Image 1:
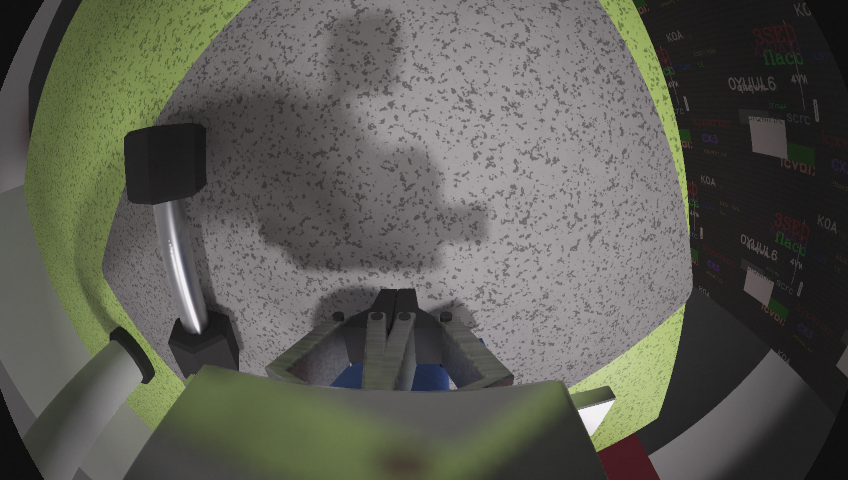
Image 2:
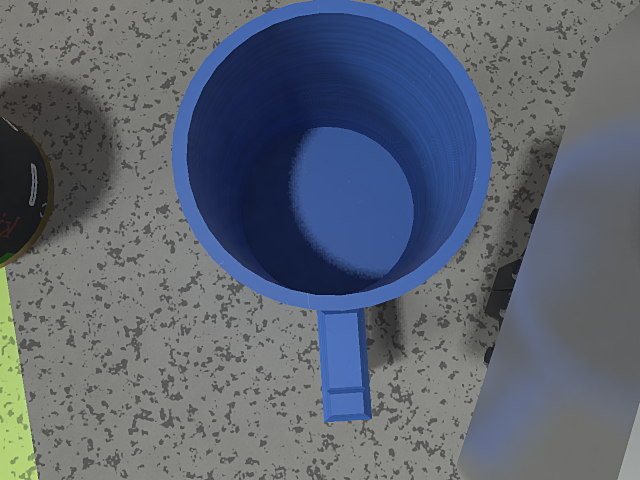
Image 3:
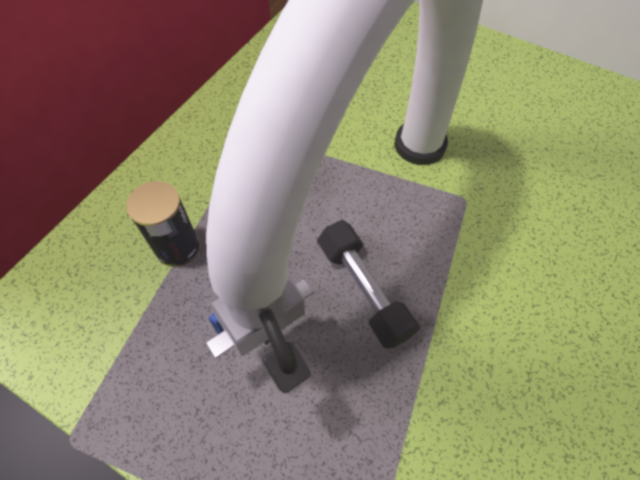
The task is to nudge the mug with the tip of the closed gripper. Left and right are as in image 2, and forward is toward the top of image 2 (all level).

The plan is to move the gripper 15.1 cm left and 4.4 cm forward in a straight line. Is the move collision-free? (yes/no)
no
